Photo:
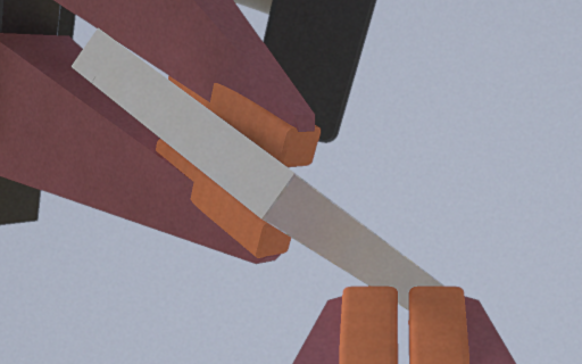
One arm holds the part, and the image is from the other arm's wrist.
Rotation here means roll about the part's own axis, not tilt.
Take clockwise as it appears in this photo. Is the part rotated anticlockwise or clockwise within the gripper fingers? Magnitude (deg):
clockwise, 30 degrees

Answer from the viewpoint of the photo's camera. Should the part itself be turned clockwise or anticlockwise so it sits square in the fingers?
anticlockwise

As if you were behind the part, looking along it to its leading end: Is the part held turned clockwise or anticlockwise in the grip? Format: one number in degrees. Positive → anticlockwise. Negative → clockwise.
30

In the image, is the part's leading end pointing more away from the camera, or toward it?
toward

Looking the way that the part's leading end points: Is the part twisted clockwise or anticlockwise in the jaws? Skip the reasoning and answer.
anticlockwise
